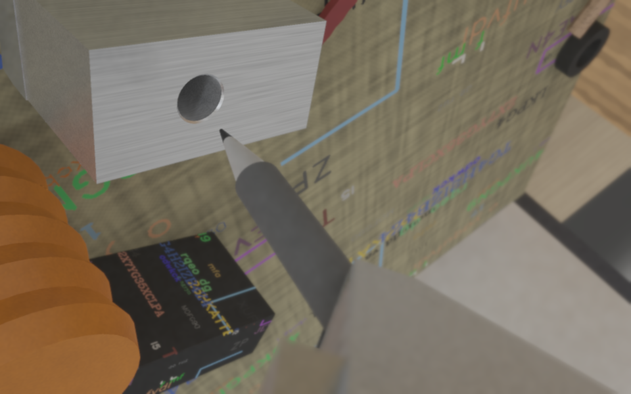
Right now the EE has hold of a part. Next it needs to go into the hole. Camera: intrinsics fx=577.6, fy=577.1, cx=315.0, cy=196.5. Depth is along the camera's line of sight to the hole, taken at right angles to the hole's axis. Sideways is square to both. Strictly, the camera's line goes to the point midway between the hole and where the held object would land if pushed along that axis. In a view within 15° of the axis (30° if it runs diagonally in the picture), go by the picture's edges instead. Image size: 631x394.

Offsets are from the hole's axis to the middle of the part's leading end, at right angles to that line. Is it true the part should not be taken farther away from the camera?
No

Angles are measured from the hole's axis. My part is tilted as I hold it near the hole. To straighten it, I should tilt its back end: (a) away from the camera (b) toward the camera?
a

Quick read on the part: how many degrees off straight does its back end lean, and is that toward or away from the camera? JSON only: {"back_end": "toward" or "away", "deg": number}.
{"back_end": "toward", "deg": 13}

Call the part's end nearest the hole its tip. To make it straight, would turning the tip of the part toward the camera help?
Yes
